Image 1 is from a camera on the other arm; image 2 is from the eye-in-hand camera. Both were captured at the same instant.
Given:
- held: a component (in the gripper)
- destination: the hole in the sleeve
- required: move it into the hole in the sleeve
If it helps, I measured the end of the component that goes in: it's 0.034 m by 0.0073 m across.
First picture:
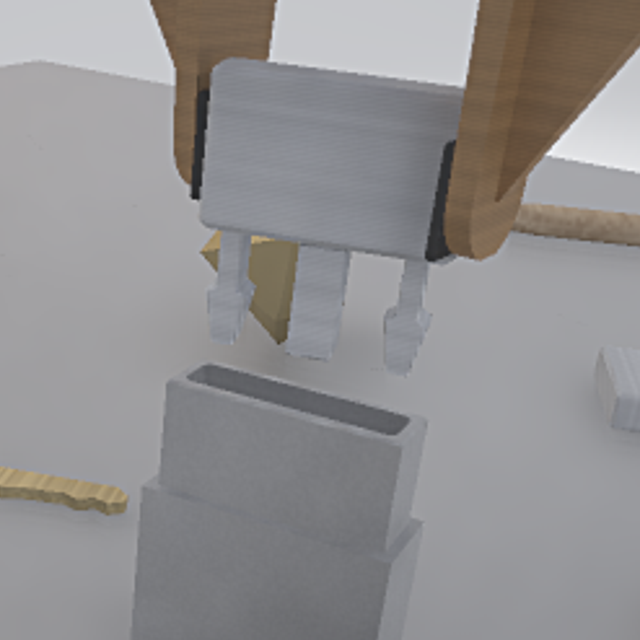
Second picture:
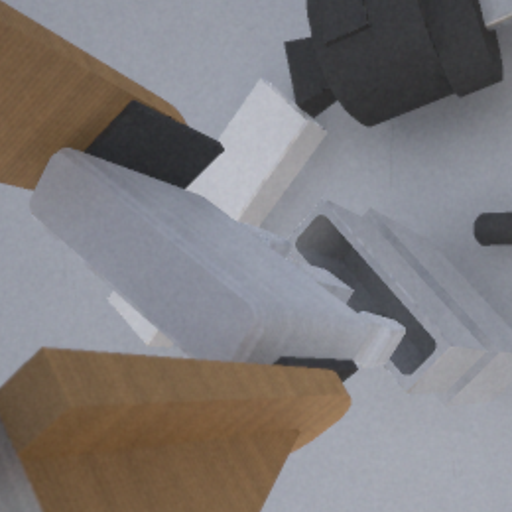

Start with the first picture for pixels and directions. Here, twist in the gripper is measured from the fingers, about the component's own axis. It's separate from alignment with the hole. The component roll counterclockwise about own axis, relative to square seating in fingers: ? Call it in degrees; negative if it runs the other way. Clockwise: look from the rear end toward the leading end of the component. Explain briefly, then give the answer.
Across its leading end, its midline runs from (215, 334) to (410, 368)
Square in the fingers, that would run from (229, 325) to (400, 379)
So it's rolled about 20° counterclockwise
Answer: 20

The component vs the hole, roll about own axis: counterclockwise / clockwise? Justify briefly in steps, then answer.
Across its leading end, its midline runs from (215, 334) to (410, 368)
Matched to the hole, that would run from (222, 328) to (405, 375)
So it's rolled about 12° counterclockwise
Answer: Counterclockwise

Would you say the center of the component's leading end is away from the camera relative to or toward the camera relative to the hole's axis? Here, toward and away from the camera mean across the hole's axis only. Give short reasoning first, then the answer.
The first picture: leading end at (311, 351), hole at (296, 398)
The second picture: leading end at (330, 298), hole at (362, 292)
Let g be the gap along the axis, d the offset away from the first picture's camera, and s the offset to the right in the first picture
s ≈ 1.3 mm
In the first picture it looks 7.3 mm out along the axis: 0.92 g + 0.38 d = 7.3
In the second picture it looks 2.4 mm across the axis (down is positive): 0.98 d - 0.2 s = 2.4
Solving: g = 6.8 mm, d = 2.7 mm
Answer: Away
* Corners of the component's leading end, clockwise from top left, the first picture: (221, 327), (413, 361), (407, 377), (209, 341)
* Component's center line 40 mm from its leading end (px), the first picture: (349, 79)
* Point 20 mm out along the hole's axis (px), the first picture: (313, 272)
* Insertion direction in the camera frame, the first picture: [-0.08, 0.87, 0.48]
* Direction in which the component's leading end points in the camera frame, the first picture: [-0.09, 0.88, 0.47]
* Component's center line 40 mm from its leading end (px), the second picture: (135, 256)
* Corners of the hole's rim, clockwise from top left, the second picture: (321, 210), (440, 345), (406, 379), (292, 244)
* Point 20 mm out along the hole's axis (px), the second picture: (297, 275)
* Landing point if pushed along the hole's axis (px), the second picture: (351, 302)
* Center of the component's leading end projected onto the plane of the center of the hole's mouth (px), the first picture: (305, 392)
